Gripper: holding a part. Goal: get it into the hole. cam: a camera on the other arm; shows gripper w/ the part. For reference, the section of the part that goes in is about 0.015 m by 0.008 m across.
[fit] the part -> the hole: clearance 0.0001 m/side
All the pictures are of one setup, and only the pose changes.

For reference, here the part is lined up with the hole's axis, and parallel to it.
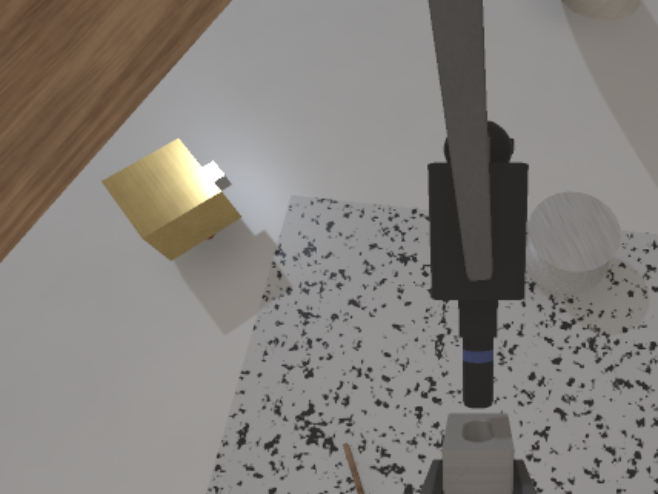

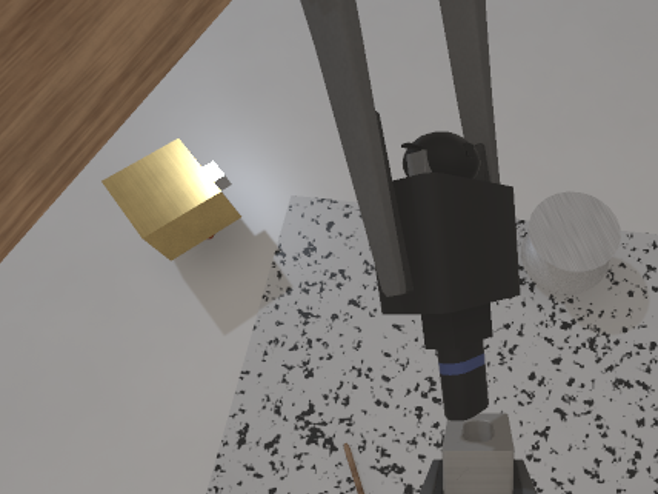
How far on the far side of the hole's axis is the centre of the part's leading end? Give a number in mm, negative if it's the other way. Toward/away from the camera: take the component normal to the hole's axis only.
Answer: -3
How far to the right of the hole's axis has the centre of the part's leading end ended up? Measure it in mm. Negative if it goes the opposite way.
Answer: -3
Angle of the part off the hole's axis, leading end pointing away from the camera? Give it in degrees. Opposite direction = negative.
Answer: -1
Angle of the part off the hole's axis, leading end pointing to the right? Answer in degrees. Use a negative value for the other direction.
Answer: +5
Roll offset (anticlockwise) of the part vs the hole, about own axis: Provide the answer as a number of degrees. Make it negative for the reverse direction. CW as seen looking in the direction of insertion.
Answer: -33
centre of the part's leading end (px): (467, 411)

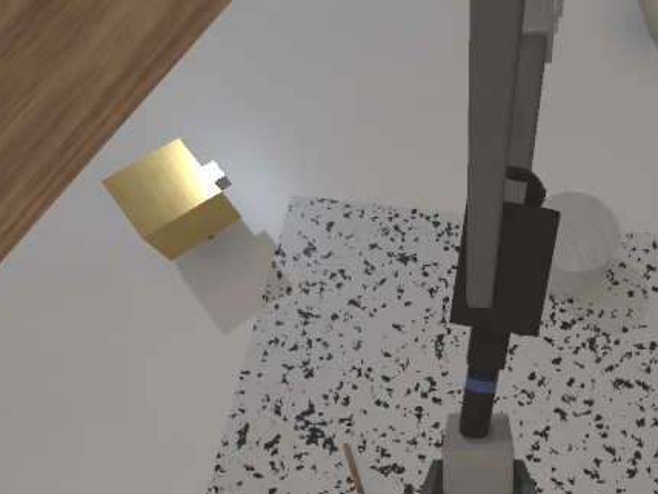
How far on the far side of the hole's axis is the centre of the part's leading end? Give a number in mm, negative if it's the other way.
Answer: -2
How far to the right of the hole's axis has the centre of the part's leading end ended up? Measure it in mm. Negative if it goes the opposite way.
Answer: -1
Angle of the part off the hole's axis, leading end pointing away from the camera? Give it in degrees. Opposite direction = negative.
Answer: -6
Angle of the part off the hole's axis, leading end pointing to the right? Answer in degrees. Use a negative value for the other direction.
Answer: -9
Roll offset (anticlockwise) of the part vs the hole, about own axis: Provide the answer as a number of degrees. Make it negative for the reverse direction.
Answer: +1
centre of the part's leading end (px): (473, 429)

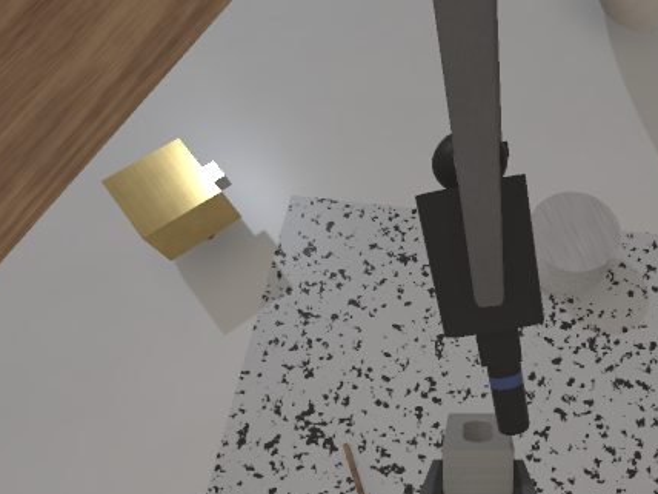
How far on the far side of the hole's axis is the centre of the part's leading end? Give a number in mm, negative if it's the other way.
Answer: -7
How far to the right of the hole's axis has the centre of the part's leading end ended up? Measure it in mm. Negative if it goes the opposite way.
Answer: +10
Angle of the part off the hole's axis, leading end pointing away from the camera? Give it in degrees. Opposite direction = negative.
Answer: +4
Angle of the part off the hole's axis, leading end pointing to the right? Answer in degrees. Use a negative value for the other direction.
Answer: +10
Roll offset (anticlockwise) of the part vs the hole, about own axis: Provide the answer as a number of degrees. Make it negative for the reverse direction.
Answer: -4
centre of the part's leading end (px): (513, 422)

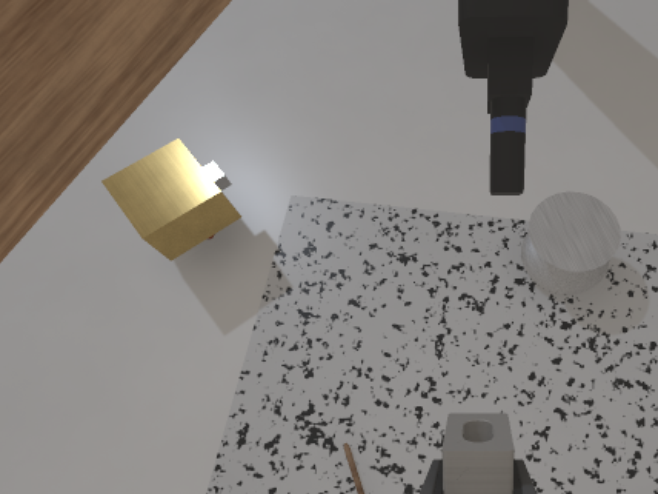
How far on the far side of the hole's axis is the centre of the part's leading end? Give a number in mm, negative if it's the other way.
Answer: +2
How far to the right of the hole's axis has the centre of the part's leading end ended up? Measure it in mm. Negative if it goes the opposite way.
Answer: +7
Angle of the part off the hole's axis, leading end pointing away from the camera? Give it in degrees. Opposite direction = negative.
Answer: +4
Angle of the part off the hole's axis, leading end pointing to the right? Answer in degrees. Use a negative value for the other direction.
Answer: 0
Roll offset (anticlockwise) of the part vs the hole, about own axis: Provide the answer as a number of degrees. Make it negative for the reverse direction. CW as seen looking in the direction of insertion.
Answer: -1
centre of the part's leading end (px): (506, 194)

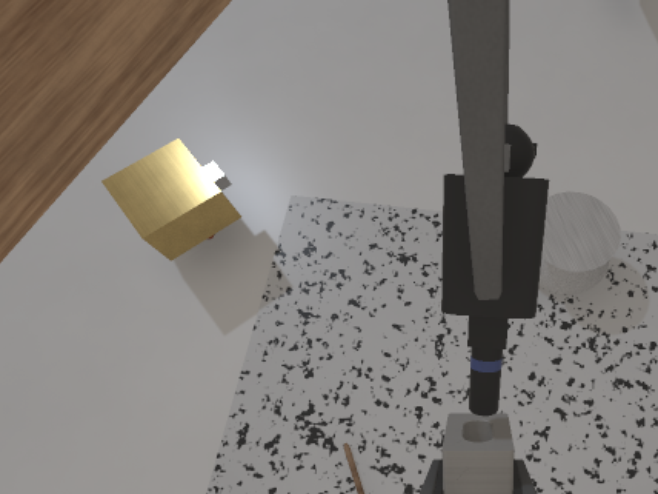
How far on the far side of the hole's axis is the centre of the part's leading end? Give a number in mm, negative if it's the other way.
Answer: 0
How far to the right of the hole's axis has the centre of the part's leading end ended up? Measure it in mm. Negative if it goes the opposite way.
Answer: +2
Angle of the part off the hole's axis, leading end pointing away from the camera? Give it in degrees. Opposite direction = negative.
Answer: +5
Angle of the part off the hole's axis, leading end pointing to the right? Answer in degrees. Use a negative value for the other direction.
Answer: -3
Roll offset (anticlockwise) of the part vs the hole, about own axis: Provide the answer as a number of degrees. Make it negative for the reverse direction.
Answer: -3
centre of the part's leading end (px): (483, 404)

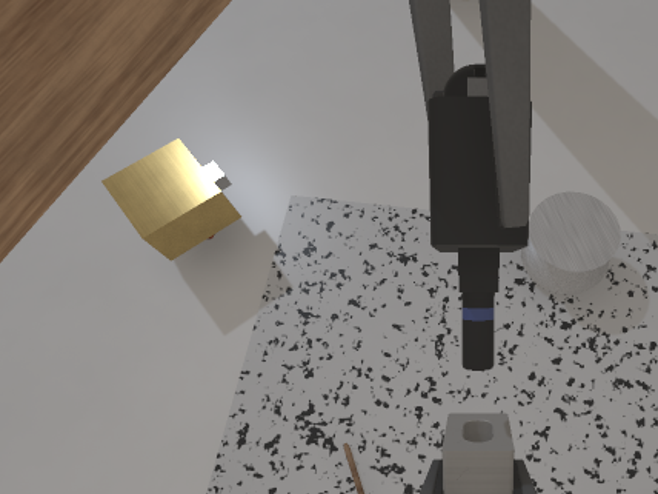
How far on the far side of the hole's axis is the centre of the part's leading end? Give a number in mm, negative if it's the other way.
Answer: -3
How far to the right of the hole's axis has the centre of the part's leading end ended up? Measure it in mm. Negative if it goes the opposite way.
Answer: 0
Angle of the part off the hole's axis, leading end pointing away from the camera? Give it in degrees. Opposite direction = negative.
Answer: -3
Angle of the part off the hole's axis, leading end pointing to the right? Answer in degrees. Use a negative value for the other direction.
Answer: 0
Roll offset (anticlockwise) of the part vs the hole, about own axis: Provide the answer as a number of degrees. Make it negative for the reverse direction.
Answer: +2
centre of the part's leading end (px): (477, 364)

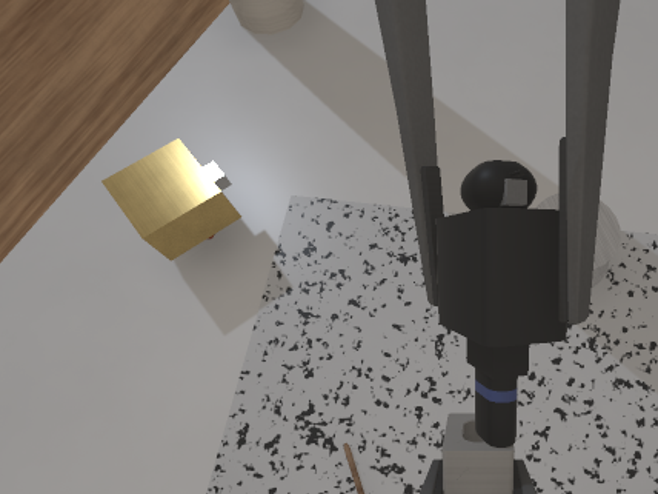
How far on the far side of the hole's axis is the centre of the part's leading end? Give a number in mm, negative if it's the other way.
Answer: -4
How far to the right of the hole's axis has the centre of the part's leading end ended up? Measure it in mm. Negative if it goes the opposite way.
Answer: +5
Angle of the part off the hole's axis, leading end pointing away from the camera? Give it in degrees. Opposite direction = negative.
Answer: 0
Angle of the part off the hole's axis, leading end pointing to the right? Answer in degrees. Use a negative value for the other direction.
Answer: 0
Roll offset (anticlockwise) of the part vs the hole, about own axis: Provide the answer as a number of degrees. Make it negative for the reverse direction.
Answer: +23
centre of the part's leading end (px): (495, 436)
